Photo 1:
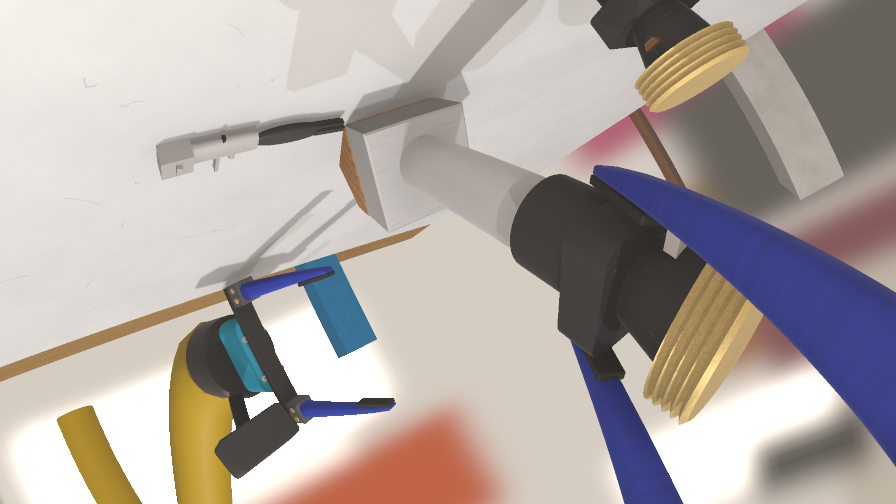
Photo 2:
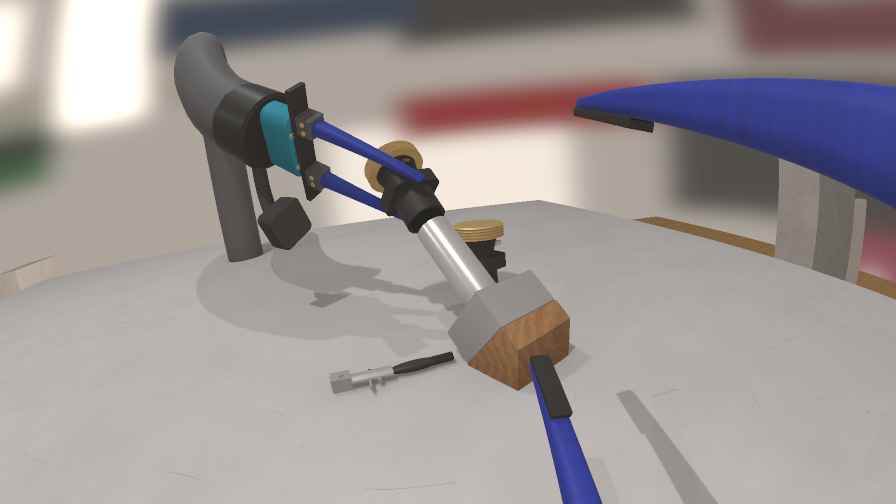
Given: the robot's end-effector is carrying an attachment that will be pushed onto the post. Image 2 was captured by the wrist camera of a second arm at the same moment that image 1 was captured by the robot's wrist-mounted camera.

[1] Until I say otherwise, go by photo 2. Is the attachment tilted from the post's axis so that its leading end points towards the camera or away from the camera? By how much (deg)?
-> Away, 1°
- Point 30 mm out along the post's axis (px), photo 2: [411, 199]
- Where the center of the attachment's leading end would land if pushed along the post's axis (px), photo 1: [528, 212]
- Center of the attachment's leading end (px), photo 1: [547, 222]
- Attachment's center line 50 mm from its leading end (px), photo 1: [699, 311]
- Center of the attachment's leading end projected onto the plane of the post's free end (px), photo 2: [432, 228]
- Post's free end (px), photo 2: [432, 228]

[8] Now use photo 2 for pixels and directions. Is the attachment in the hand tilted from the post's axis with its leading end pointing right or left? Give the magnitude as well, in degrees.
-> Left, 4°
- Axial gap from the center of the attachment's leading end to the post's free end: 8.3 mm
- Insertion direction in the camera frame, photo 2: [0.52, 0.73, -0.44]
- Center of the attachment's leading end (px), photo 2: [426, 220]
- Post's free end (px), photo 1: [527, 212]
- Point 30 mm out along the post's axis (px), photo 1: [604, 253]
